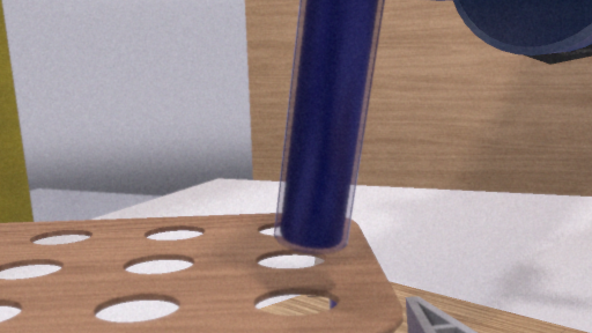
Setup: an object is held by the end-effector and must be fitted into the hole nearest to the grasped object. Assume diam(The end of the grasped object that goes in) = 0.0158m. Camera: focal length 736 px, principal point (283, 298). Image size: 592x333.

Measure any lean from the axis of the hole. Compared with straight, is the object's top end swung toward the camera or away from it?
The top end is swung toward the camera.

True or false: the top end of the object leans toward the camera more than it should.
True

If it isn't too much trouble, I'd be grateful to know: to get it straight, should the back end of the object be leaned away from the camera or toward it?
Away

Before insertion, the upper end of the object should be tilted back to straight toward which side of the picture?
Left

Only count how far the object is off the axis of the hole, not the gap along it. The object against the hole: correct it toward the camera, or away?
toward the camera

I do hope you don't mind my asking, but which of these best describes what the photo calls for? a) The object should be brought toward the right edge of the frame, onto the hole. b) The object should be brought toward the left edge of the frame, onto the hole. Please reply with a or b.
b

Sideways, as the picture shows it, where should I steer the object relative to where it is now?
Further left
